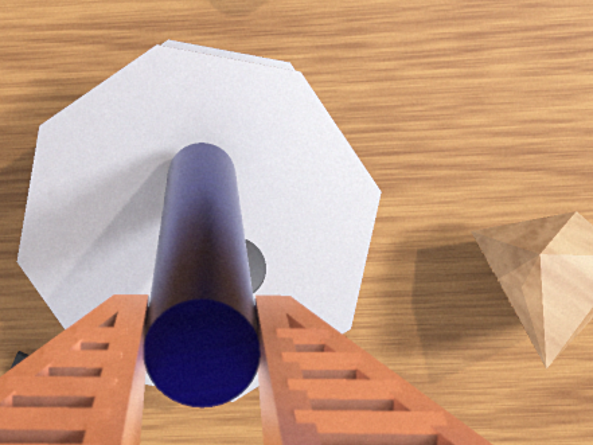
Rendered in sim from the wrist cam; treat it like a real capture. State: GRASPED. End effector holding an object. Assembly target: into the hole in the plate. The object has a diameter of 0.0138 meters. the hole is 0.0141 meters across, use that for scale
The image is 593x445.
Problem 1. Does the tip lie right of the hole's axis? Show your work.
Tip at (201, 175), hole at (233, 268)
Gap along the axis ≈ 9.8 mm
Pushed straight in, it lands at (203, 167)
Its miss has a component of 31.1 px left
Scale that way ≈ 4.65 px/mm
Offset = 31.1 / 4.65 = 6.7 mm
Answer: No
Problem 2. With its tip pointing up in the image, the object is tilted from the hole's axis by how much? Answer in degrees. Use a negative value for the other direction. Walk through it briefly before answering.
Tip at (201, 175)
50 mm back along its center line: (201, 262)
If it were straight, that would be at (190, 235)
The difference has a component of 27.3 px down in the image
At about 6.52 px/mm, that's 27.3 / 6.52 = 4.2 mm
Its tail end leans asin(4.2 / 50) = 5° that way, so its tip points up in the image
Answer: 5
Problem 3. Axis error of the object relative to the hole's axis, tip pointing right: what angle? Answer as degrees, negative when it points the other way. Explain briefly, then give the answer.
Tip at (201, 175)
50 mm back along its center line: (201, 262)
If it were straight, that would be at (190, 235)
The difference has a component of 11.1 px right
At about 6.69 px/mm, that's 11.1 / 6.69 = 1.7 mm
Its tail end leans asin(1.7 / 50) = 2° that way, so its tip points left
Answer: -2
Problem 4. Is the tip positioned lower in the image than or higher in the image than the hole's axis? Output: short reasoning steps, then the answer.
Tip at (201, 175), hole at (233, 268)
Gap along the axis ≈ 9.8 mm
Pushed straight in, it lands at (203, 167)
Its miss has a component of 100.3 px up in the image
Scale that way ≈ 4.55 px/mm
Offset = 100.3 / 4.55 = 22.0 mm
Answer: Higher
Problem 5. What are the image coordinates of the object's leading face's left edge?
(167, 175)
